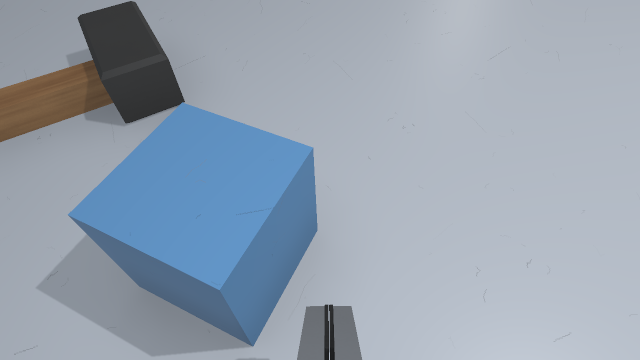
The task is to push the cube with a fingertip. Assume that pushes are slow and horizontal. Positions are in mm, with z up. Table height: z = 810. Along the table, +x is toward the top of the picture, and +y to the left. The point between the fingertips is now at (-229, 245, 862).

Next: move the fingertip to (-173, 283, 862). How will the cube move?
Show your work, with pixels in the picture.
The push goes from (328, 314) to (237, 179).
In the picture, it goes mostly up.
The center of mass is at (217, 224). Projected to the push's height, it's at (206, 198).
The push's line passes right of the center of mass.
Pushing up, right of the center of mass, turns it counterclockwise.
Answer: It slides, and turns counterclockwise by about 20° (seen from above).

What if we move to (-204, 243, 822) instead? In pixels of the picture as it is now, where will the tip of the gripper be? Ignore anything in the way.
(333, 288)

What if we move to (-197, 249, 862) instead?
(317, 228)

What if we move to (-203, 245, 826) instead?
(328, 283)

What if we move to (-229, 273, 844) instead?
(253, 331)
